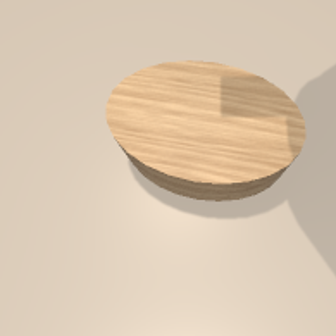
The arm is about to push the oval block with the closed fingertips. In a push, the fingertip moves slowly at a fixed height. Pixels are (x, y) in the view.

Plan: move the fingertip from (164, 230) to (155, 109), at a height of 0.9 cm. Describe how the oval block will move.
It slides, and turns clockwise by about 55° (seen from above).
